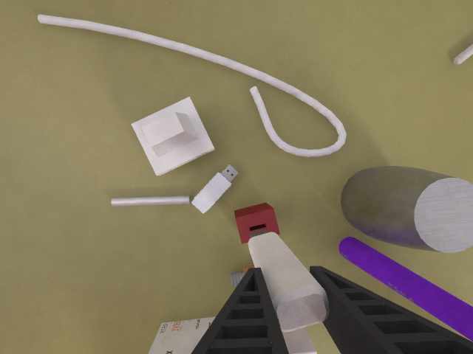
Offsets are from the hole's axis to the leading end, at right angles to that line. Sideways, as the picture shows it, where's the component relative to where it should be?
Too far left

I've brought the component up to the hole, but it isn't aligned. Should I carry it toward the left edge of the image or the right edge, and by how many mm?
The right edge, 2.0 mm

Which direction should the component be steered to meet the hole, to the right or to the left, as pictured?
It should be steered to the right.

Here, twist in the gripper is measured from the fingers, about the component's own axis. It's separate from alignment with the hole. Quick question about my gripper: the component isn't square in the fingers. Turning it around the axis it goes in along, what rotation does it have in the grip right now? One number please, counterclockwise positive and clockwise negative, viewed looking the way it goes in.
14°

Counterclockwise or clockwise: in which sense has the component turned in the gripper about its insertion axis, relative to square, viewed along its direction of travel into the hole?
Counterclockwise
